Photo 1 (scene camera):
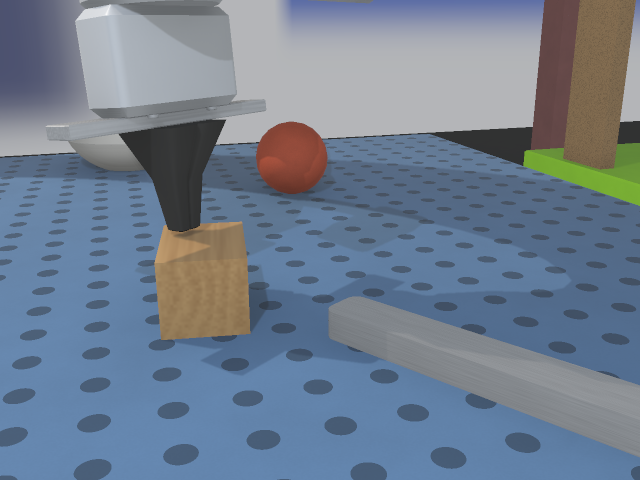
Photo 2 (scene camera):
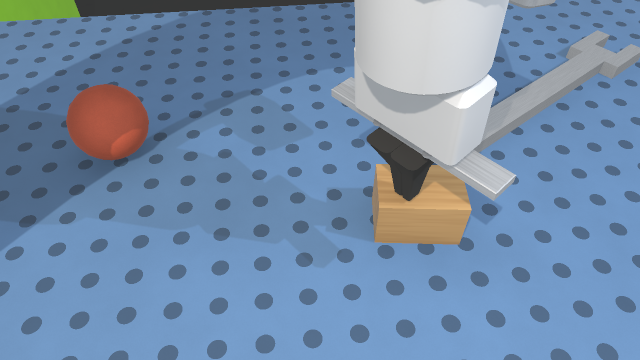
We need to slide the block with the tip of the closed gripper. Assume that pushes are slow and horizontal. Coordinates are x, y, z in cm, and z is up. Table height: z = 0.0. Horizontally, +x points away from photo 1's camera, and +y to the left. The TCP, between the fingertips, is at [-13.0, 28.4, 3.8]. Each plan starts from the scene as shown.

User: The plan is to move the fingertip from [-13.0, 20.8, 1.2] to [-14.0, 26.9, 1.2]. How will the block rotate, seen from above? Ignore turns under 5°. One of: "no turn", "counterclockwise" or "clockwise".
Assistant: no turn

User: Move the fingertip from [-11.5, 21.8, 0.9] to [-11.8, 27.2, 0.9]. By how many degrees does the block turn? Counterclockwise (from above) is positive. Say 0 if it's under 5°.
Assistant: 38

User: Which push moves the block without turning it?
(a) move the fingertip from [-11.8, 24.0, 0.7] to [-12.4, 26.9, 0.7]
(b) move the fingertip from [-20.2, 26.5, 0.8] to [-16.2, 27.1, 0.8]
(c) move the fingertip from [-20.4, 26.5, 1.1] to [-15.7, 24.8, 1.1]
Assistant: (b)

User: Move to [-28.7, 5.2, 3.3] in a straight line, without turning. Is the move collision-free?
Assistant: Yes.

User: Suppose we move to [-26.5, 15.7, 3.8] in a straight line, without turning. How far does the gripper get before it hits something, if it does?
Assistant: All the way

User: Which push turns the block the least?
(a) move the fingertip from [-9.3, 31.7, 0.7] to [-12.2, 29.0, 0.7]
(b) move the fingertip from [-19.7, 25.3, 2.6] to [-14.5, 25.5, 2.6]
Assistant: (a)

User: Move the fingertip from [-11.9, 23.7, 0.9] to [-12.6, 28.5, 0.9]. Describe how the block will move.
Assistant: It slides, and turns counterclockwise by about 60° (seen from above).

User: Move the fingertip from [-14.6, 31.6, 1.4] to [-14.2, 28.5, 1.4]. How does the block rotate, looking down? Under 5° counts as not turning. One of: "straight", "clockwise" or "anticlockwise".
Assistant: straight

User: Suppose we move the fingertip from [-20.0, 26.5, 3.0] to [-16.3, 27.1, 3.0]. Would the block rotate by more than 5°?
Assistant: No.
